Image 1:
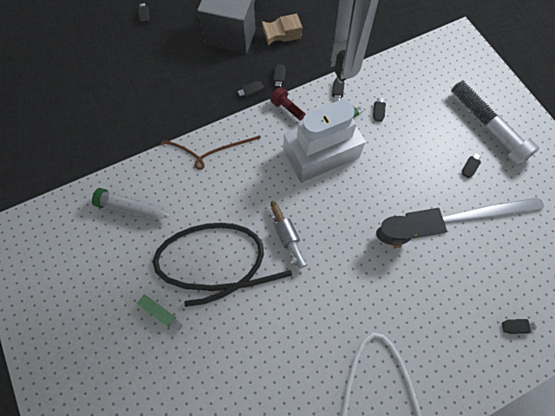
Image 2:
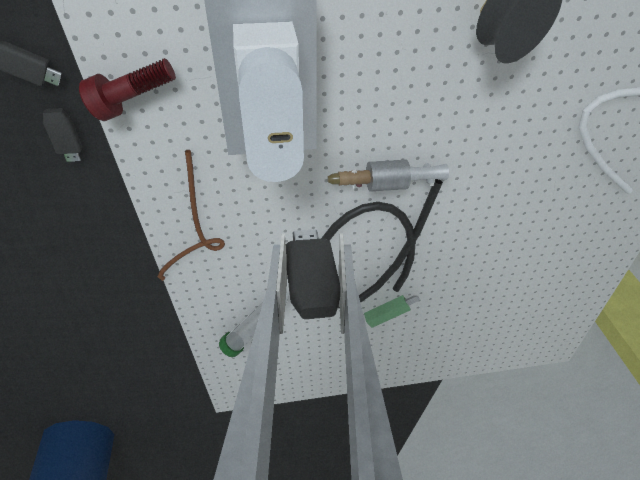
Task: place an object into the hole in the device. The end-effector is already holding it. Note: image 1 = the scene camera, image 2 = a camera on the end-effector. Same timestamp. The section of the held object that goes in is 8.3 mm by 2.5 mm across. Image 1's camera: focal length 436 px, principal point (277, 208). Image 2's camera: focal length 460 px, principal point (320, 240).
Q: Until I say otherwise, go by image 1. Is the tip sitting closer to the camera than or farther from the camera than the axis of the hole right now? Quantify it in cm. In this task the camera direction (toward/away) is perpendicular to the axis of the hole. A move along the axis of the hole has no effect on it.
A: 0.02 cm closer
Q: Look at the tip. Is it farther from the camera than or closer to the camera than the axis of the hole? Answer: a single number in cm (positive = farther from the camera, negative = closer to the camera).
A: -0.02
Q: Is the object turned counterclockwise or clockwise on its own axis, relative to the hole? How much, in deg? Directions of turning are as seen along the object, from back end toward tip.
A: 2 degrees clockwise
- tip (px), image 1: (339, 80)
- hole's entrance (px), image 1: (326, 119)
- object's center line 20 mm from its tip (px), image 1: (342, 64)
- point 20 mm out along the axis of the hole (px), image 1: (328, 108)
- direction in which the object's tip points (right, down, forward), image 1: [0.00, 0.37, 0.93]
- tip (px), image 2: (304, 232)
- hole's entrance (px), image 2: (280, 137)
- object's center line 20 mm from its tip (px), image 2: (312, 278)
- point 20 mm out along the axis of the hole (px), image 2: (284, 163)
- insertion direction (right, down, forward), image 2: [-0.14, -0.68, 0.72]
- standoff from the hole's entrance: 6.54 cm
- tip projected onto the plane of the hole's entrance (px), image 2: (287, 129)
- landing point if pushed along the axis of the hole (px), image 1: (330, 120)
